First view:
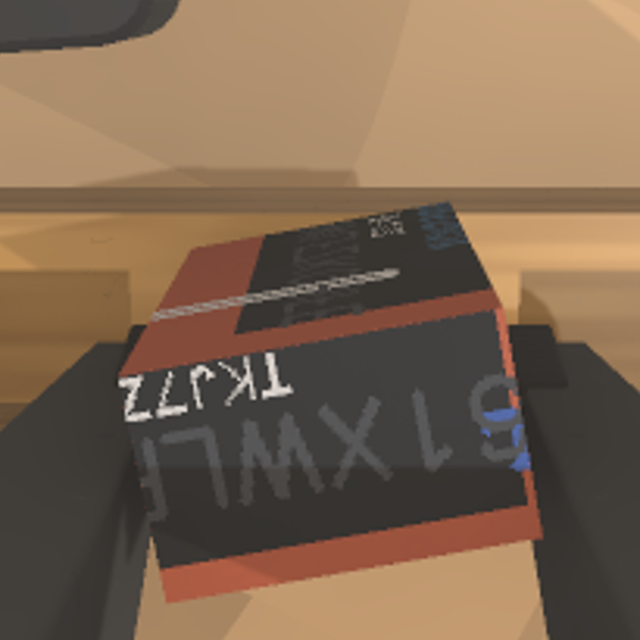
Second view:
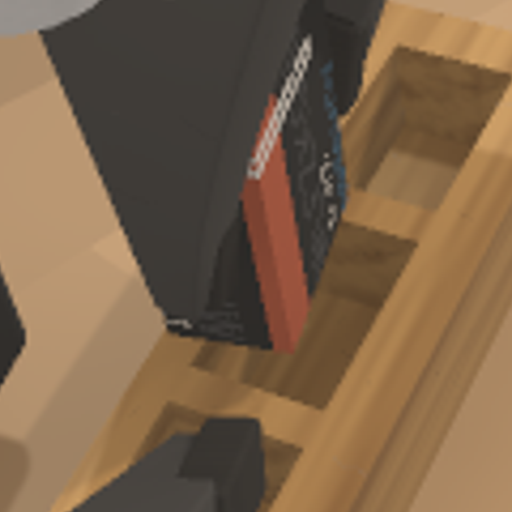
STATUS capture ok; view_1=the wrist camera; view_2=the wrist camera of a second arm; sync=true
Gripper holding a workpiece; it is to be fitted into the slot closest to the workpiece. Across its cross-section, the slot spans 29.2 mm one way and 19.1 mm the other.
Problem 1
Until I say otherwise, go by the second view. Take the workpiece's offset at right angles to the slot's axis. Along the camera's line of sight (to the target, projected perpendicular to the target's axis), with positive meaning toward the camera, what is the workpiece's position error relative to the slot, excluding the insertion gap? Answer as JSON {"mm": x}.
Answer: {"mm": -4.8}
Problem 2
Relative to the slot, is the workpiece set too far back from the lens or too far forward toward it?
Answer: Too far back from the lens, 4.8 mm.
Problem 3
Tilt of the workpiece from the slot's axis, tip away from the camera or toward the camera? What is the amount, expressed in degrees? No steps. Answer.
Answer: 0°
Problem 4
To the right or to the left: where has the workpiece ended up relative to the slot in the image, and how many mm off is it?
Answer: To the left, 4.9 mm
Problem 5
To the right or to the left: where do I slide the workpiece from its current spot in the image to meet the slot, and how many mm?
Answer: To the right, 4.9 mm
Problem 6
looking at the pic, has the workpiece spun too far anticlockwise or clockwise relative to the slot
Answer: anticlockwise
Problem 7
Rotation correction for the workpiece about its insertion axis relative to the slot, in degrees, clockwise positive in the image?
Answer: +10
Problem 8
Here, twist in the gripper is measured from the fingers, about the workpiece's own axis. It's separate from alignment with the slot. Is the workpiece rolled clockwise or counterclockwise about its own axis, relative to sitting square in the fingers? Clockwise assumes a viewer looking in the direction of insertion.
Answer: counterclockwise
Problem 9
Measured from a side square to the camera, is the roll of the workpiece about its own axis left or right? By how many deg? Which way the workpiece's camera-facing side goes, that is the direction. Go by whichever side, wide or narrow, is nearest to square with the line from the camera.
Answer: left, 26°
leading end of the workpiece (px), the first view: (335, 303)
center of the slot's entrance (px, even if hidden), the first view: (324, 359)
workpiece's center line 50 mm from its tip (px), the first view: (332, 446)
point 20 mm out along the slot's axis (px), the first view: (322, 410)
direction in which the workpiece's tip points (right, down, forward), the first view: [0.00, -0.17, 0.99]
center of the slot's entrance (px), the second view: (306, 302)
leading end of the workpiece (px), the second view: (260, 263)
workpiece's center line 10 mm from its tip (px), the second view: (250, 211)
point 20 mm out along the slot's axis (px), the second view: (288, 197)
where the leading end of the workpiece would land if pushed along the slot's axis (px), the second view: (264, 281)
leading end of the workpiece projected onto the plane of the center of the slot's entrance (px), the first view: (335, 296)
